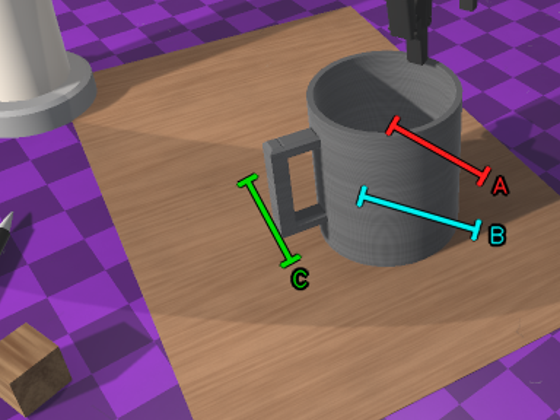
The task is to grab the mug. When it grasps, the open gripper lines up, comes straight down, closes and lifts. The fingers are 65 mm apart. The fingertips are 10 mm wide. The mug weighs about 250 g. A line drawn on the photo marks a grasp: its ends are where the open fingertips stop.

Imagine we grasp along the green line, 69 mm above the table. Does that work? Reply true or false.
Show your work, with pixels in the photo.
Open fingertips: [247, 180] and [290, 261]
Way in: clear.
Between the pads: nothing. They close 38 mm to the side of it.
Answer: false
